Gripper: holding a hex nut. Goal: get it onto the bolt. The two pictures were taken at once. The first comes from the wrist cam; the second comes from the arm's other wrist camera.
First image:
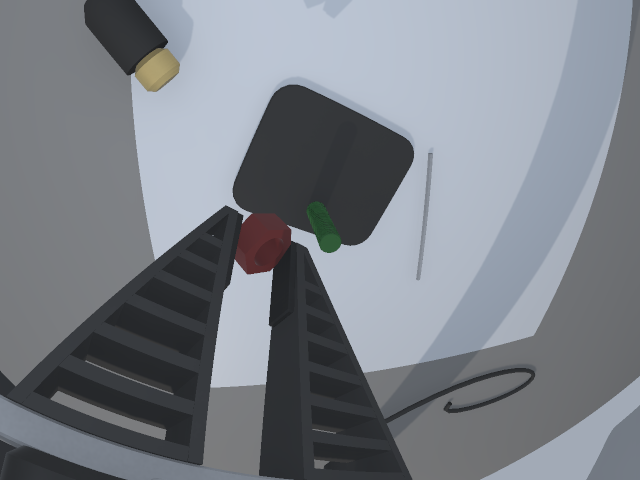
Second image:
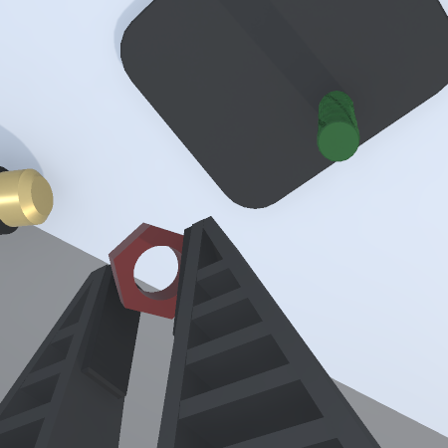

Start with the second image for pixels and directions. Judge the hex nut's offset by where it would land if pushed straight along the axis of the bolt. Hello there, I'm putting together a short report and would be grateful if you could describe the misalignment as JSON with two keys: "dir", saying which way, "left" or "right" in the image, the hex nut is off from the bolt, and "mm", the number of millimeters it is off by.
{"dir": "left", "mm": 30.0}
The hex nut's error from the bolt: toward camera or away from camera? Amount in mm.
Away from camera, 27.5 mm.
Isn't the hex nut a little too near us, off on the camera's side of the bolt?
No
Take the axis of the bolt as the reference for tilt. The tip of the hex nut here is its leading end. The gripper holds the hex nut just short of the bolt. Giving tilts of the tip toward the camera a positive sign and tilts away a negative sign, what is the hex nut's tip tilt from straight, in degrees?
-28.7°
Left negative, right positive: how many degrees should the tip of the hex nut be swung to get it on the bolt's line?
20.6°
